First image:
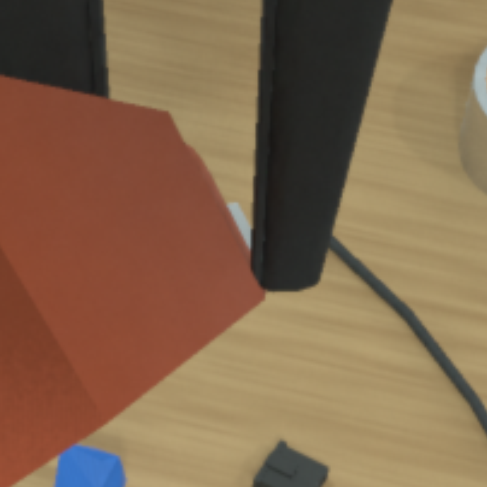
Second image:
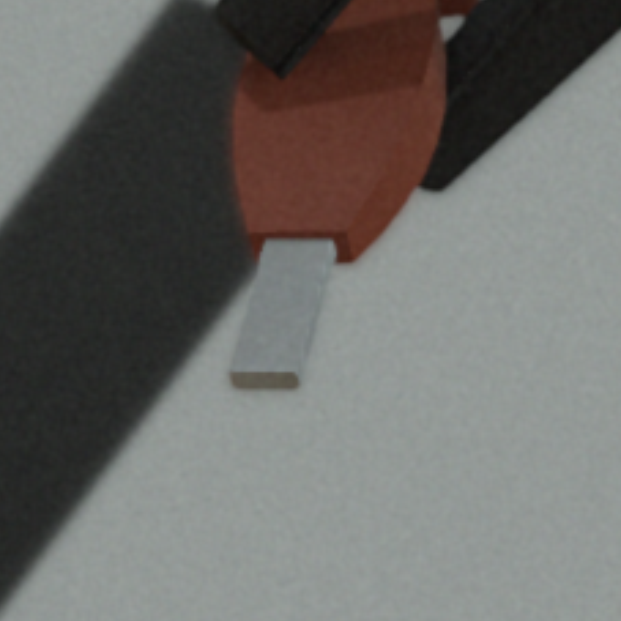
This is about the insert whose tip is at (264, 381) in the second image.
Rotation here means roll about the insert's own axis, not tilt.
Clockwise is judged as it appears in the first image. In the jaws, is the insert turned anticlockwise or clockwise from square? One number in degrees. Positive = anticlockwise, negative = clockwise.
31.5
